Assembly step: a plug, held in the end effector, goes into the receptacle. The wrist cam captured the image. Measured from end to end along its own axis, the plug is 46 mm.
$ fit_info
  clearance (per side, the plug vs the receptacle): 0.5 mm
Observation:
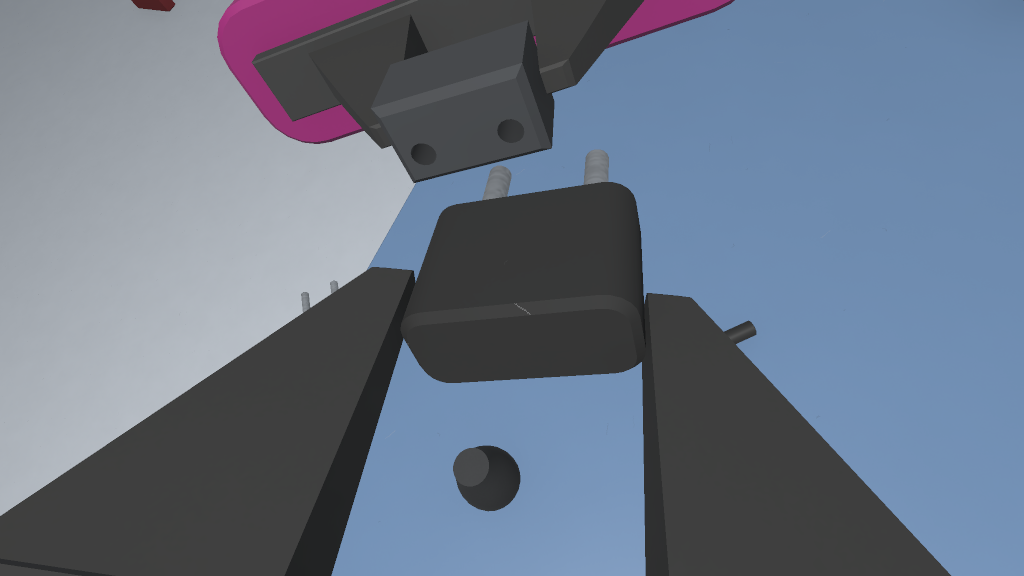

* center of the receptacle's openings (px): (466, 143)
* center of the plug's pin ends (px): (547, 166)
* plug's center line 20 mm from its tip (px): (537, 231)
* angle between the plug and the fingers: 0.0°
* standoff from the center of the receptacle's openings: 5.9 mm
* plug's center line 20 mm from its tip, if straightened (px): (543, 236)
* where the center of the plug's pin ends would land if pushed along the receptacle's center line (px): (549, 148)
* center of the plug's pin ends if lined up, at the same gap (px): (462, 160)
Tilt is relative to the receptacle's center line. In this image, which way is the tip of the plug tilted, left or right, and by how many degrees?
Right, 3.3 degrees
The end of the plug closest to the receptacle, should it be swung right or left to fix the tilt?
It should be swung left.
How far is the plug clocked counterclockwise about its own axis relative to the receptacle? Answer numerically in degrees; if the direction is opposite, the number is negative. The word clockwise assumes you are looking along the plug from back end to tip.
-3.8
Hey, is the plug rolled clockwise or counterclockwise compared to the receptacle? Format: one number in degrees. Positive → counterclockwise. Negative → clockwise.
-3.8
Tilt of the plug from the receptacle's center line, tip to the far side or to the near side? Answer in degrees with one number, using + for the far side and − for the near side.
+2.4
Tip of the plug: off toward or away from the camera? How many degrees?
Away, 2.4°
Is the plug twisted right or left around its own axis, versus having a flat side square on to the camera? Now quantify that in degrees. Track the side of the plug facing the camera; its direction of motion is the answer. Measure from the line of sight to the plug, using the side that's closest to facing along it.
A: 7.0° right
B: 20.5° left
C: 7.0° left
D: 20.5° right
B
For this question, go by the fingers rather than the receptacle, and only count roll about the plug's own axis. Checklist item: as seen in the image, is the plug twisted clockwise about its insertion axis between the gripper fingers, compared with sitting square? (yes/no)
No
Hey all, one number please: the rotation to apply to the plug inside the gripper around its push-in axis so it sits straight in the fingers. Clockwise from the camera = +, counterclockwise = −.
15.9°
